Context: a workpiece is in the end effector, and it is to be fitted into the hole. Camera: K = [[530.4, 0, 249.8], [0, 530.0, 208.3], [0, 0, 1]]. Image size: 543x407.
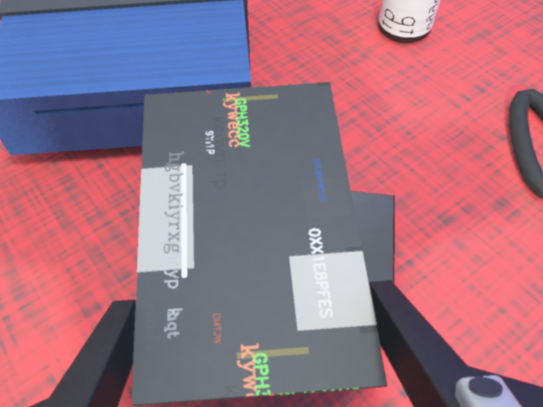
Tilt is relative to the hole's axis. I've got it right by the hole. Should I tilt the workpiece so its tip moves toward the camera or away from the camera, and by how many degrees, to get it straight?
Tip away from the camera, 4°
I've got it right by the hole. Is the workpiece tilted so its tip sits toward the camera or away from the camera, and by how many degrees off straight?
Tip toward the camera, 4°
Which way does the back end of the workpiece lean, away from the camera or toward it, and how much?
Away from the camera, 4 degrees.
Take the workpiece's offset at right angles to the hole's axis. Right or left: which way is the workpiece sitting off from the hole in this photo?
right
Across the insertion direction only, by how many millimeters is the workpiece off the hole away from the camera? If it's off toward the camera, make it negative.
-18.6 mm
